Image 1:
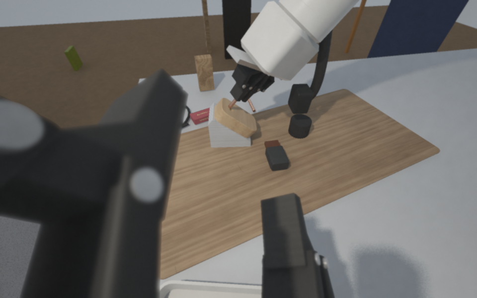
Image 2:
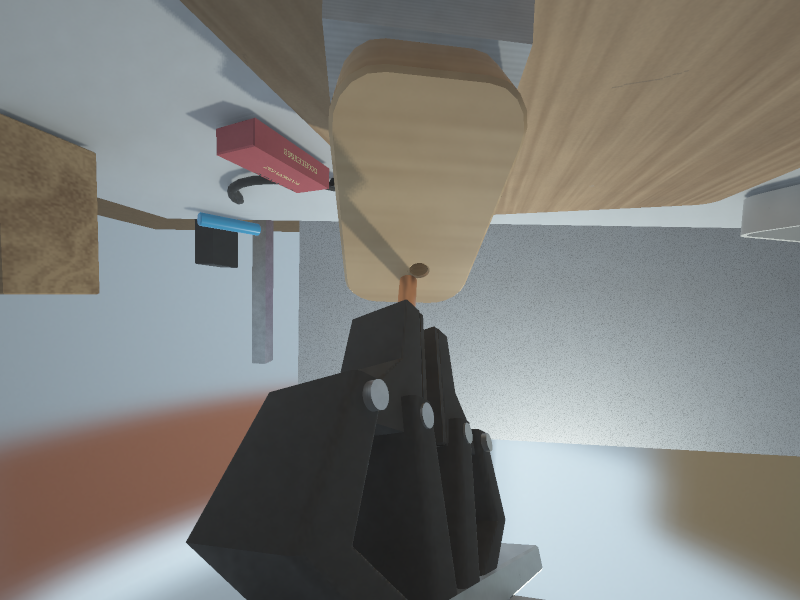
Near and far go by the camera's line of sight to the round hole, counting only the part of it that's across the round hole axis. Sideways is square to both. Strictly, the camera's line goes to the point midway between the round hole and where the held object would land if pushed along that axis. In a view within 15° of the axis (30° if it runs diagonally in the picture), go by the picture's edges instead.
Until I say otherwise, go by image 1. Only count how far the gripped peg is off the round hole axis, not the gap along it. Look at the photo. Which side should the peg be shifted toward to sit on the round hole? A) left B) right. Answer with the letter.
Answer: B

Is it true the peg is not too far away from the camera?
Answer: No

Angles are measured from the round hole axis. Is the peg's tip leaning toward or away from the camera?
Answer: It's leaning toward the camera.
